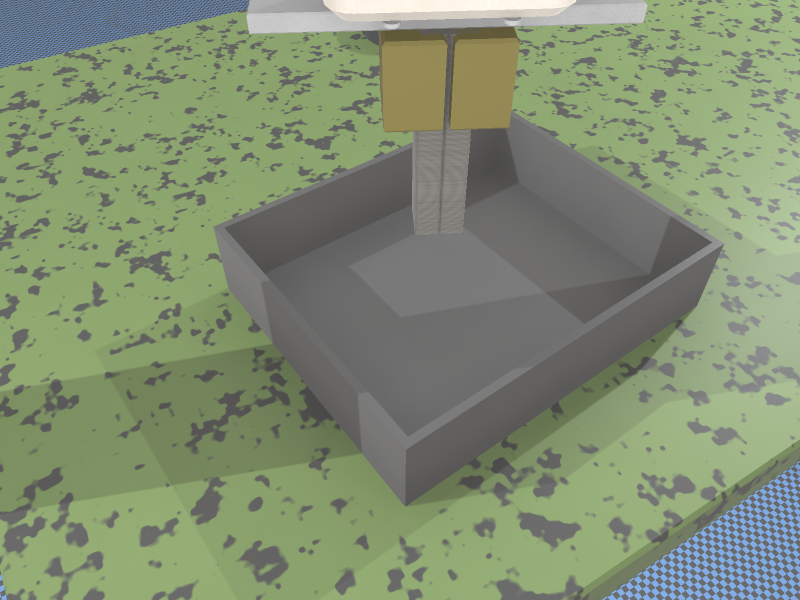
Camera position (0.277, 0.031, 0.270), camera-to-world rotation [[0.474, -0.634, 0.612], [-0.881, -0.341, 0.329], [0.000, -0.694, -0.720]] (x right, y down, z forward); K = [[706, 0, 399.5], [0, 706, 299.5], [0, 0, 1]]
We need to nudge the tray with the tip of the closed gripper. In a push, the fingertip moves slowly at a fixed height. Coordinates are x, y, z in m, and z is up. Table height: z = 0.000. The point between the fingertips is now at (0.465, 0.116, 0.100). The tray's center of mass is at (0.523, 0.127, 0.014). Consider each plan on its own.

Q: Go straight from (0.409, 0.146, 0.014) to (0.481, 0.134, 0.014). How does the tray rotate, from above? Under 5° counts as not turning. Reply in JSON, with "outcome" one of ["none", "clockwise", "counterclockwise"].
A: {"outcome": "none"}

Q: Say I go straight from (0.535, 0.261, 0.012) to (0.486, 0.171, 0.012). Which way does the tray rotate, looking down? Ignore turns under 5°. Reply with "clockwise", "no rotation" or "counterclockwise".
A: counterclockwise

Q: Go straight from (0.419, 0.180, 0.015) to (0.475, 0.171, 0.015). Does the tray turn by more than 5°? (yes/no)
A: yes

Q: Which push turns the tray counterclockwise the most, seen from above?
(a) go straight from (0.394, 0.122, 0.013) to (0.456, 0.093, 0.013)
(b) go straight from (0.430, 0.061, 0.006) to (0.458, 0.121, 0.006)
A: (a)

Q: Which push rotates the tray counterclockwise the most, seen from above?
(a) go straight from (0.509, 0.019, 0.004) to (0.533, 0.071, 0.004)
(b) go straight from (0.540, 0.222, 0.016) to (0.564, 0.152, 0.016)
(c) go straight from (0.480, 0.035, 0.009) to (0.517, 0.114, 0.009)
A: (a)

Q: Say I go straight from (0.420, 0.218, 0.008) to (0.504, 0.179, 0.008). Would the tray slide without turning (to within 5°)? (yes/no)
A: no
